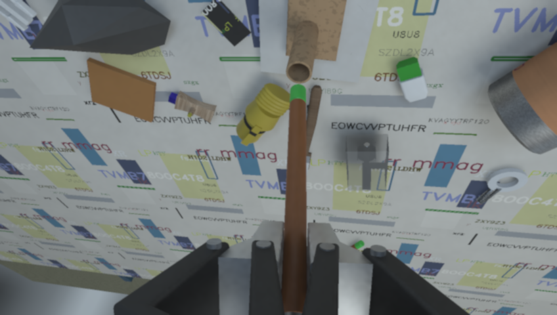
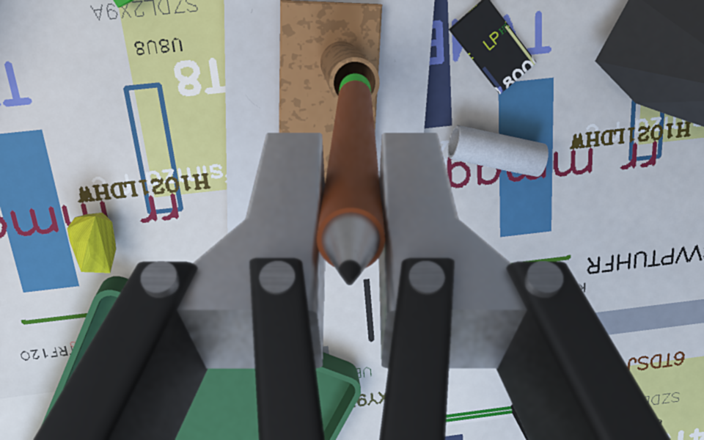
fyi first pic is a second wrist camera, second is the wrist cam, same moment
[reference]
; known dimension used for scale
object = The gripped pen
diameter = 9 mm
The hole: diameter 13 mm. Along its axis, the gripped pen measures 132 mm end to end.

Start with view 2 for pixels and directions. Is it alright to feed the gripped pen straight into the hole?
No. Tilt the gripped pen's rear end 6° right, pivoting on its leading end. Then push it straight in.

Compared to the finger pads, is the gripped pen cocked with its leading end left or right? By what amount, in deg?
right, 1°
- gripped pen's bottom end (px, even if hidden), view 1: [298, 89]
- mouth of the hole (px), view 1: [298, 72]
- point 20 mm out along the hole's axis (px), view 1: [294, 94]
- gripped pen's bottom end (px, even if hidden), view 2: [355, 88]
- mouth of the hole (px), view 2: [354, 82]
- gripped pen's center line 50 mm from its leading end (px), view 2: [354, 126]
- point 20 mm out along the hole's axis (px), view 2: [361, 93]
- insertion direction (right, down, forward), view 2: [-0.10, -0.34, 0.94]
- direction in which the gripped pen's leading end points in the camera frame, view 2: [0.01, -0.34, 0.94]
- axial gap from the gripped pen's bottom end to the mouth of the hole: 14.8 mm
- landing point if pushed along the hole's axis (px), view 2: [350, 80]
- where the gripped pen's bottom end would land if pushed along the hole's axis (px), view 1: [301, 73]

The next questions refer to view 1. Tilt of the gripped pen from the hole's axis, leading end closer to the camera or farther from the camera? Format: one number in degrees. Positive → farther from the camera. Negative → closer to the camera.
1

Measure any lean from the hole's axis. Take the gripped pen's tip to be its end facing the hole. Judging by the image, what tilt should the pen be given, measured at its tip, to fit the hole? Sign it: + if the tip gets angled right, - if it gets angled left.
6°

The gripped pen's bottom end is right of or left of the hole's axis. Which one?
right

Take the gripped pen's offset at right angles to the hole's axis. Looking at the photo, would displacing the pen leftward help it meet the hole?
Yes
